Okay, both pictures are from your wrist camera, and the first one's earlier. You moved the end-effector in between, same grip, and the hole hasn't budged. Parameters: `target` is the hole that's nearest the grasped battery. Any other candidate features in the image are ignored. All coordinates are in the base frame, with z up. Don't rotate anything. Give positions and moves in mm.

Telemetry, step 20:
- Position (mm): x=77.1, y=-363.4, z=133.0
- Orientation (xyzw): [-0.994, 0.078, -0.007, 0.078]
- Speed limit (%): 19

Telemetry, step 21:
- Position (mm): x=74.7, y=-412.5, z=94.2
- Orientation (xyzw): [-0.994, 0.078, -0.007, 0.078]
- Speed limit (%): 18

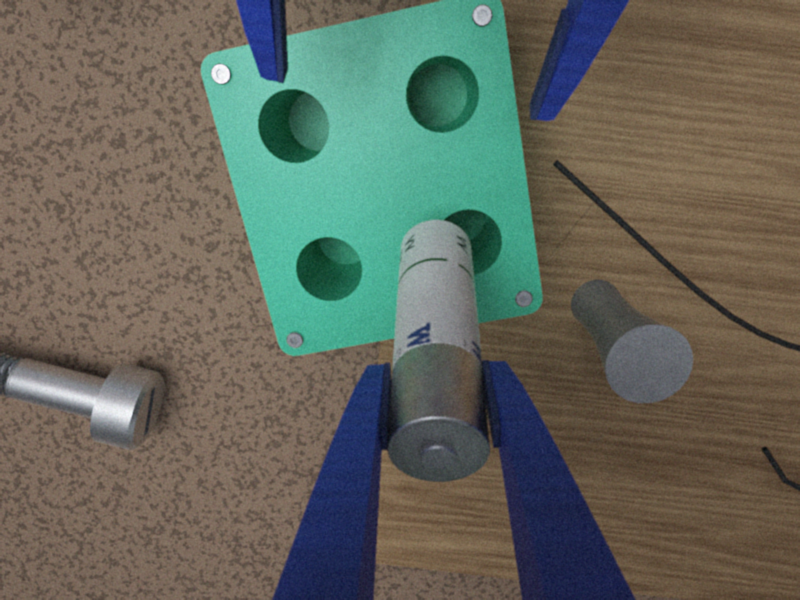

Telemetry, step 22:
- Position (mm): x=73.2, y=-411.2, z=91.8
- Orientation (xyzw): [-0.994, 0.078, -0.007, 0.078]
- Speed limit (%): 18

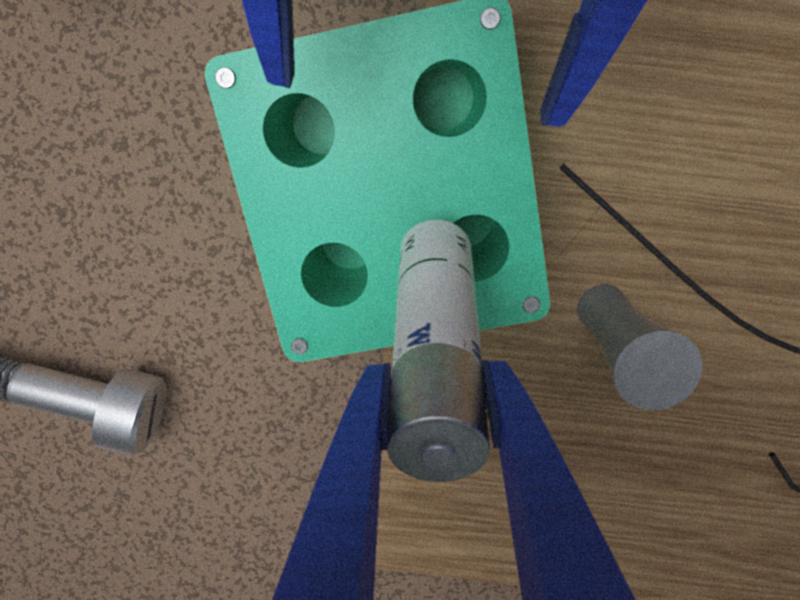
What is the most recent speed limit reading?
18%
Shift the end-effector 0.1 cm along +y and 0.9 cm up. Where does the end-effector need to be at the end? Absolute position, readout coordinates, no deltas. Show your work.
Now at x=73.2, y=-411.2, z=91.8
Move by x=0.0, y=1.0, z=9.0
x: 73.2 + 0.0 = 73.2
y: -411.2 + 1.0 = -410.2
z: 91.8 + 9.0 = 100.8
Final answer: x=73.2, y=-410.2, z=100.8
